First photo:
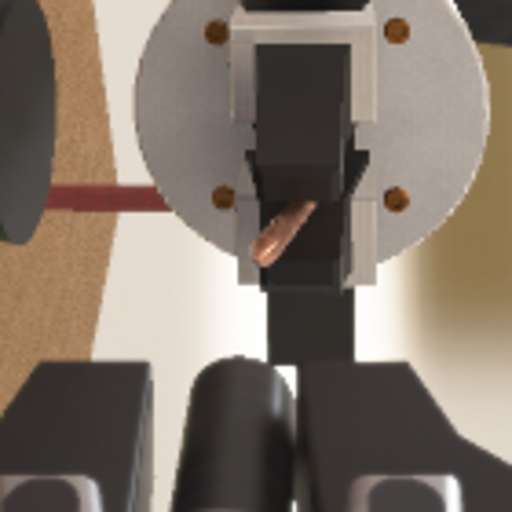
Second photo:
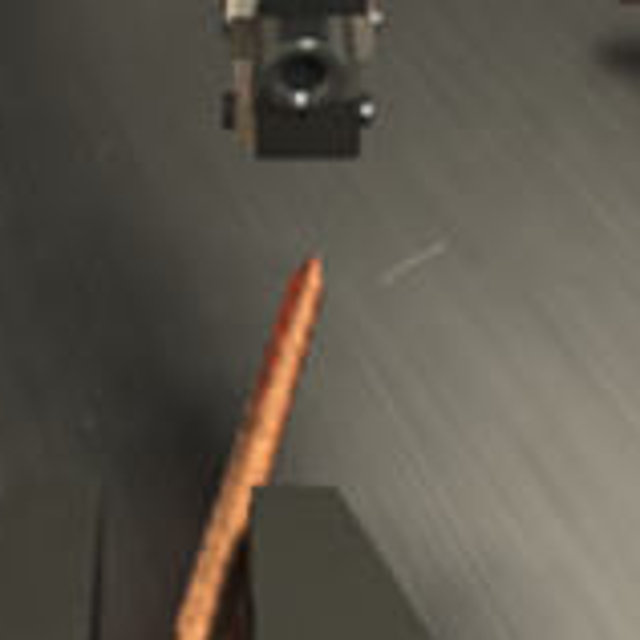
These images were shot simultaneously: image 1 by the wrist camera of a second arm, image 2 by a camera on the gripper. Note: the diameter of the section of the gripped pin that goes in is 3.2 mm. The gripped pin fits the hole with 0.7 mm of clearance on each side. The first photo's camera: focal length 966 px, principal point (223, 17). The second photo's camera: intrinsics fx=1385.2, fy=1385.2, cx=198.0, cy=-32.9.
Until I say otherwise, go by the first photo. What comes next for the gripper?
Tilt the gripped pin's back end 10.2 deg to the left and 13.2 deg nearer to the camera, pivoting on its leading end. Then slide it straight in.
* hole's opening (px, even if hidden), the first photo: (241, 399)
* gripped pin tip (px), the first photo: (256, 260)
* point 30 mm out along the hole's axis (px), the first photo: (255, 238)
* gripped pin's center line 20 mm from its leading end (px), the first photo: (286, 224)
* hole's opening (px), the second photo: (303, 78)
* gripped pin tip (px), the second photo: (315, 256)
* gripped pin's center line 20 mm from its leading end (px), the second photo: (267, 413)
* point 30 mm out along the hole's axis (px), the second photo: (322, 299)
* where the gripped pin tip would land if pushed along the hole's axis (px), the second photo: (300, 76)
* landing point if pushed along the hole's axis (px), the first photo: (244, 402)
